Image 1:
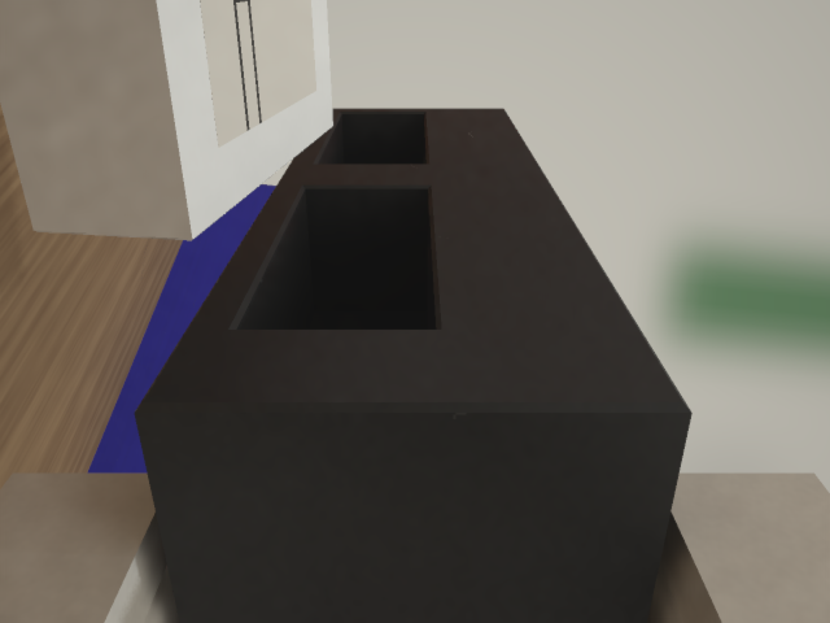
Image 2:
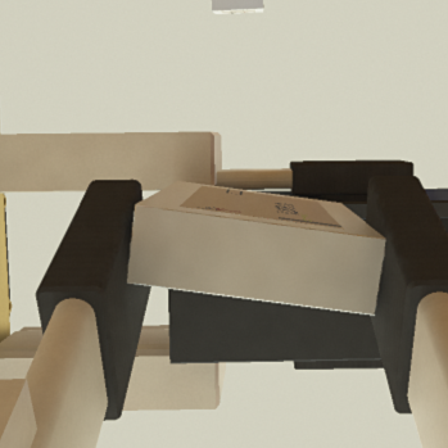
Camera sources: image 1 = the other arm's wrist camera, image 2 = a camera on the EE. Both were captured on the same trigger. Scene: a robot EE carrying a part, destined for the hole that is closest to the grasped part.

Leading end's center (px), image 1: (220, 167)
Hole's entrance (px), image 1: (354, 239)
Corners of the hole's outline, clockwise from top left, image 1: (305, 185), (428, 185), (436, 327), (234, 327)
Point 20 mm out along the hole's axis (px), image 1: (347, 55)
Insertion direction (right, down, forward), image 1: [0.00, 0.89, 0.45]
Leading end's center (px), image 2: (256, 217)
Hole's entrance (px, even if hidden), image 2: (303, 256)
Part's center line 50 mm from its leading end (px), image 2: (256, 254)
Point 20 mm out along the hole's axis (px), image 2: (310, 271)
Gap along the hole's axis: 12 mm
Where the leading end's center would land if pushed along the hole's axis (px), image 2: (256, 211)
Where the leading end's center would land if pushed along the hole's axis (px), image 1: (234, 280)
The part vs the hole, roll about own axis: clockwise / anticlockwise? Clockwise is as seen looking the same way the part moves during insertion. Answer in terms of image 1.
Clockwise
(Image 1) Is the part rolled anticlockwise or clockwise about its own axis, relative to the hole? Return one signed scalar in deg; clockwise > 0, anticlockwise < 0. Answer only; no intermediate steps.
9
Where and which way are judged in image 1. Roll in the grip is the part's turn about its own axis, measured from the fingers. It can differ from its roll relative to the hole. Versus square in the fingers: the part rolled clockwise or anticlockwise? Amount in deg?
Clockwise, 9 degrees
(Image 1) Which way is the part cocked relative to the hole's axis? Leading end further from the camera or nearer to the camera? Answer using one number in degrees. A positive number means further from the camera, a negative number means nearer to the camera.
0
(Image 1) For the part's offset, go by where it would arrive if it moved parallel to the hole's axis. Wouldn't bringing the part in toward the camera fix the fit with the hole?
No
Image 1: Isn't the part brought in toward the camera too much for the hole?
Yes
